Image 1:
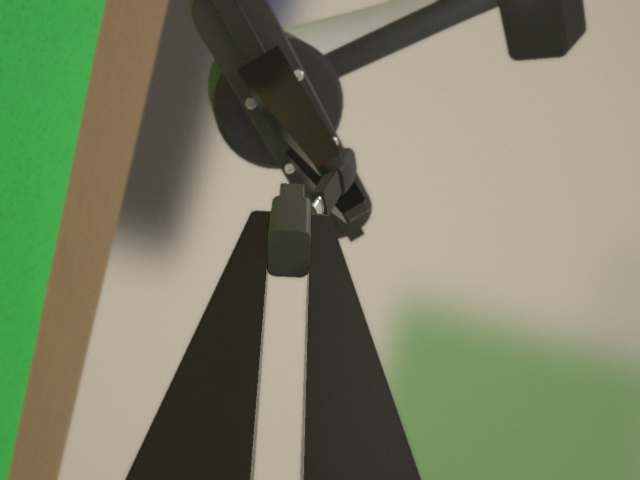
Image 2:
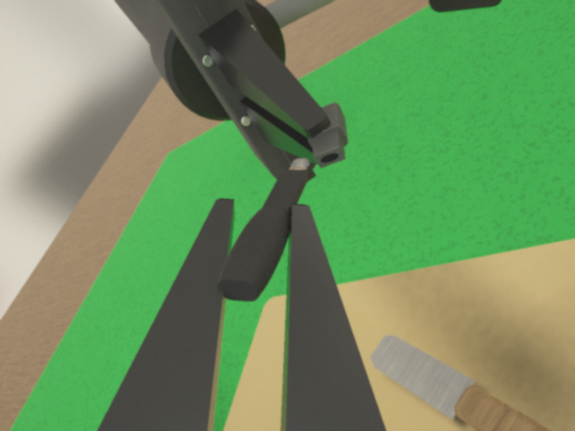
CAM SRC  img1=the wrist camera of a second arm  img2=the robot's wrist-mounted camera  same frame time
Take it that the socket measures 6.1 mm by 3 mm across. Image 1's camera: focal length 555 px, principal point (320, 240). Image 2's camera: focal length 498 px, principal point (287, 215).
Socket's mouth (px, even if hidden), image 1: (291, 199)
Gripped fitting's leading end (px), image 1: (313, 215)
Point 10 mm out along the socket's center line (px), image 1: (292, 180)
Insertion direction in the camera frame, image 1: [0.02, 0.55, -0.84]
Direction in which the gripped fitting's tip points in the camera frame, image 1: [-0.19, 0.37, -0.91]
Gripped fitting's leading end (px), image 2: (301, 161)
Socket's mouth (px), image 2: (329, 158)
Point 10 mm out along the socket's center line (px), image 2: (331, 177)
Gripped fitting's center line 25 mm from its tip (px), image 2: (279, 206)
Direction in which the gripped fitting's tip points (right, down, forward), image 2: [0.26, -0.56, 0.78]
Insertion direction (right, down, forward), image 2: [0.01, -0.69, 0.73]
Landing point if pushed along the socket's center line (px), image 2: (301, 152)
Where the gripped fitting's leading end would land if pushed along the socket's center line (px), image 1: (313, 224)

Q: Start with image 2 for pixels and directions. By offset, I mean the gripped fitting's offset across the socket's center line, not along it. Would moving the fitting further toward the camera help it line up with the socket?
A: No

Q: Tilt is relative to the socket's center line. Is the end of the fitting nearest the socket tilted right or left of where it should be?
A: right

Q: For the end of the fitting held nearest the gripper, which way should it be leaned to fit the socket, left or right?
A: right

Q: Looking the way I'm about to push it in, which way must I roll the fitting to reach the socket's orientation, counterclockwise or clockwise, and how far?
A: Counterclockwise, 16°.

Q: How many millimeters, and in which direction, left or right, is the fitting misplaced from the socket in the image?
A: 8.7 mm, left

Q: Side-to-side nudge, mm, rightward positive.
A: 8.7 mm

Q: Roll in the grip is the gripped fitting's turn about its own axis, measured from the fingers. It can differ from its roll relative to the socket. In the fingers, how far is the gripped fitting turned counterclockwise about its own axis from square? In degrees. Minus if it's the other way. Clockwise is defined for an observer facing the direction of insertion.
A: 14

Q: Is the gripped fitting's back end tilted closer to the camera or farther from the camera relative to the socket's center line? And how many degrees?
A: 9 deg closer

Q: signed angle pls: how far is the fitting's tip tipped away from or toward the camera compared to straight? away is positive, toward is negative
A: +9°
